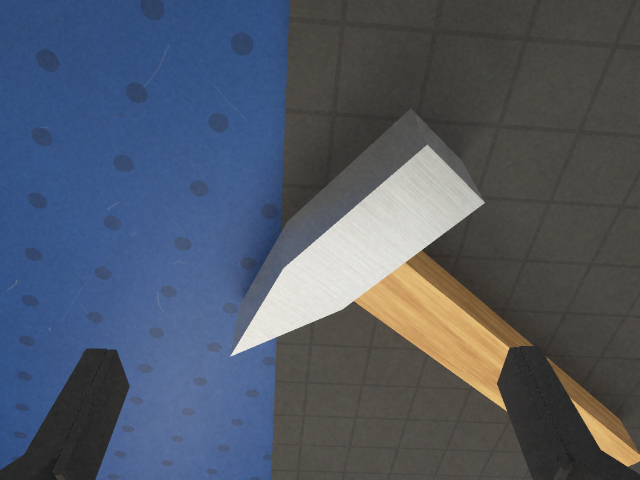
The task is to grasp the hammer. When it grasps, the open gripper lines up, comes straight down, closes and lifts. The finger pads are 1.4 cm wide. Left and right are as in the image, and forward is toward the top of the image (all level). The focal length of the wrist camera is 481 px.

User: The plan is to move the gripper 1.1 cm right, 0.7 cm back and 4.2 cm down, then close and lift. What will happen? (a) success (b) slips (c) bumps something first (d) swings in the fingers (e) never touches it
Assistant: a

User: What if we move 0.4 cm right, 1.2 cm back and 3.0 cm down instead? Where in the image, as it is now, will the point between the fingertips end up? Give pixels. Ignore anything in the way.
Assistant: [326, 314]

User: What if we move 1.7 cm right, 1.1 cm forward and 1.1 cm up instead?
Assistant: [391, 375]

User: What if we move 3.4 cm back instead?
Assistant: [315, 443]
